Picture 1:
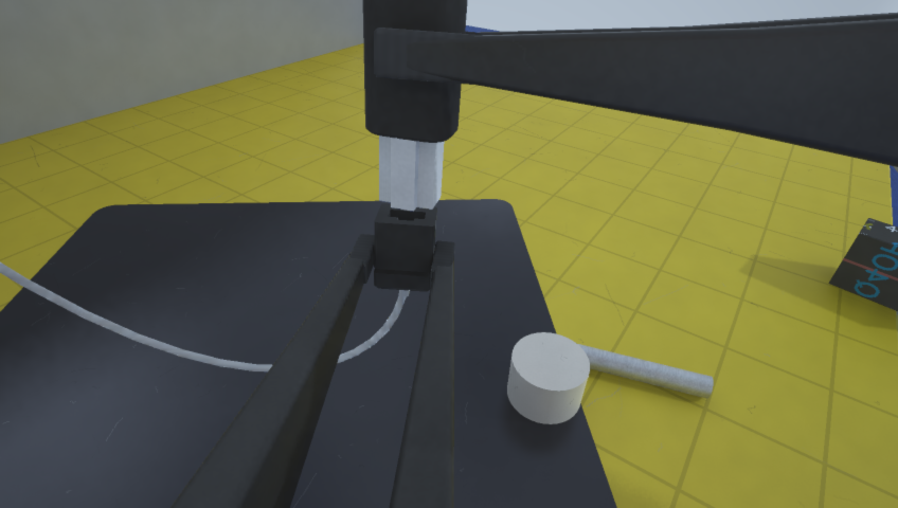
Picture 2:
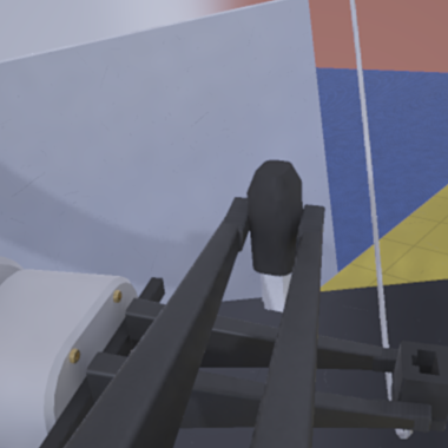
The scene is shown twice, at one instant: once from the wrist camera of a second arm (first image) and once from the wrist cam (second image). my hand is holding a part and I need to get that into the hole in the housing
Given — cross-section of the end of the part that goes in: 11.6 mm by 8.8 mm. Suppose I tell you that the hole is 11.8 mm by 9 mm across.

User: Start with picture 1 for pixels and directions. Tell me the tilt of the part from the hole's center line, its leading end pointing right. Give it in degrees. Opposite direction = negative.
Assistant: 1
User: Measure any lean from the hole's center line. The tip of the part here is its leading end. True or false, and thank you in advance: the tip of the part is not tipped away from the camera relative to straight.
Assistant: False
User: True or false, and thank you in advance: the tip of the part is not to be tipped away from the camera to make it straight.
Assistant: True
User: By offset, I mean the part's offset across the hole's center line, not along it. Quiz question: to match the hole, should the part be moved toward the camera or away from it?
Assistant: Away from it
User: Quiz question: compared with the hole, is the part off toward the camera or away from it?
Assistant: Toward it
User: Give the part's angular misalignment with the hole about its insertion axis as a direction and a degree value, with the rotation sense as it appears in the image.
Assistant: clockwise 13 deg
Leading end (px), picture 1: [410, 199]
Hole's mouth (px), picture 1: [407, 214]
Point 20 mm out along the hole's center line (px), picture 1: [409, 153]
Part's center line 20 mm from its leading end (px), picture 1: [413, 104]
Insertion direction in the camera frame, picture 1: [-0.07, 0.90, 0.42]
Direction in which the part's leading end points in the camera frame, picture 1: [-0.06, 0.86, 0.51]
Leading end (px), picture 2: [281, 300]
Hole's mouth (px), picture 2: [428, 362]
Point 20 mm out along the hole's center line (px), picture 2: [439, 316]
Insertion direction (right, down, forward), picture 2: [-0.08, 0.87, 0.49]
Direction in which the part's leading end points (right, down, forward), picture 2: [0.02, 0.88, 0.48]
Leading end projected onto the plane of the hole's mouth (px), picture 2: [277, 352]
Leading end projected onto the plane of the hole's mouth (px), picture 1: [406, 291]
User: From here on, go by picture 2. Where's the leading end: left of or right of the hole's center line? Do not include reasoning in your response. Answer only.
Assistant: Left
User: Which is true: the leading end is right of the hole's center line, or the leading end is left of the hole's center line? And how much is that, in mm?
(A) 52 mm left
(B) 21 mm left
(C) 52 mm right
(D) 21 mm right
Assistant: A
